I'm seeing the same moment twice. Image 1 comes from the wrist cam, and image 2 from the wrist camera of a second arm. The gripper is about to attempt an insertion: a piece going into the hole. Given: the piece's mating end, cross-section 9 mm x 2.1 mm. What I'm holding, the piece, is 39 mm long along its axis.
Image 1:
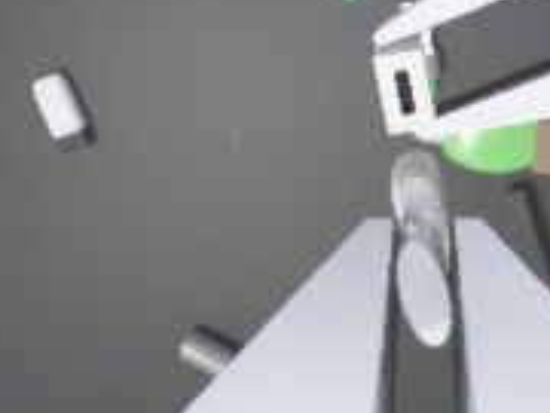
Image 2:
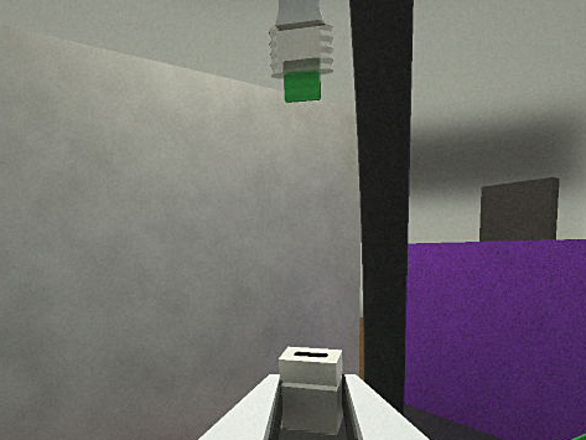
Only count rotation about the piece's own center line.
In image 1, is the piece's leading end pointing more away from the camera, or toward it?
Away
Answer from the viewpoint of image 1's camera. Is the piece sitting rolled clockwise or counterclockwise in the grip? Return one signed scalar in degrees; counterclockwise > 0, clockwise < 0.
13
